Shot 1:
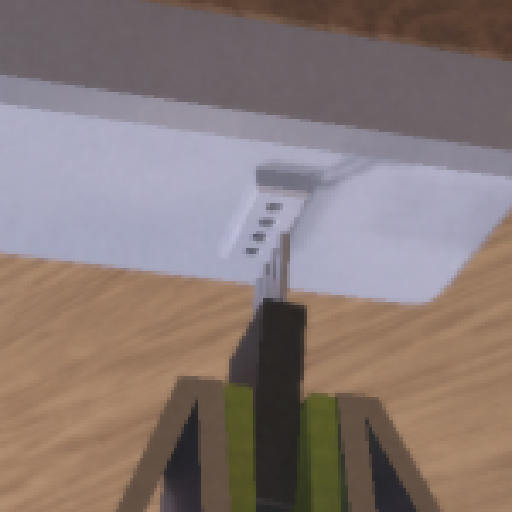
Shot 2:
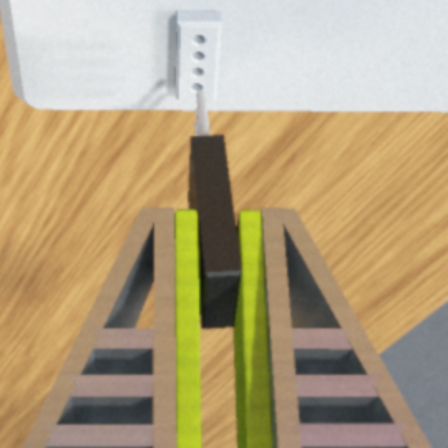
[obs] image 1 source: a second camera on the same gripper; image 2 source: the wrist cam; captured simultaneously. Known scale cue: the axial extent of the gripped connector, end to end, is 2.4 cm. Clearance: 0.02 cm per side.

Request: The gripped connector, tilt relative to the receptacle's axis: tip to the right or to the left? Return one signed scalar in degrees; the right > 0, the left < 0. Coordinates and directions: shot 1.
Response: 3.7

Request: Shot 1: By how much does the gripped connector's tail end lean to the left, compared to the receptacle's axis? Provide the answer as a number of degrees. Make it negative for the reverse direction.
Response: 3.7

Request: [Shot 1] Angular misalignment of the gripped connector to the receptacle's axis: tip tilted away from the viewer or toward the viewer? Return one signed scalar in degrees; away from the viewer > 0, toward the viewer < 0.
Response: 2.1

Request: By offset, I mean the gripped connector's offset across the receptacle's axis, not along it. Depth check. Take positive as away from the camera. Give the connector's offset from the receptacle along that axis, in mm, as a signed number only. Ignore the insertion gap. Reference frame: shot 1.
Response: -3

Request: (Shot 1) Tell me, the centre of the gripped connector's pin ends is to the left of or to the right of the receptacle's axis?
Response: right

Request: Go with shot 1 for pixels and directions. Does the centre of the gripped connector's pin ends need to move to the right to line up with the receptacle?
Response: no
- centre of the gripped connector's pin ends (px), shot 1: (272, 258)
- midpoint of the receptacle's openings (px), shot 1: (264, 230)
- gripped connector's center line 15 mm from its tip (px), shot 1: (260, 421)
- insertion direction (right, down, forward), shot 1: [0.02, -0.93, 0.38]
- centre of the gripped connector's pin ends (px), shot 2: (199, 116)
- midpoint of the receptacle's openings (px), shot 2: (197, 64)
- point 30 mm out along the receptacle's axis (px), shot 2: (203, 294)
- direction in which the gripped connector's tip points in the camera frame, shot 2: [-0.08, -0.84, 0.54]
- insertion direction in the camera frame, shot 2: [-0.01, -0.83, 0.56]
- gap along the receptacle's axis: 5 mm
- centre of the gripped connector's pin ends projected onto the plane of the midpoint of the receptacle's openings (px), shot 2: (198, 85)
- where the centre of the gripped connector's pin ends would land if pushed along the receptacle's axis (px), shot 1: (272, 210)
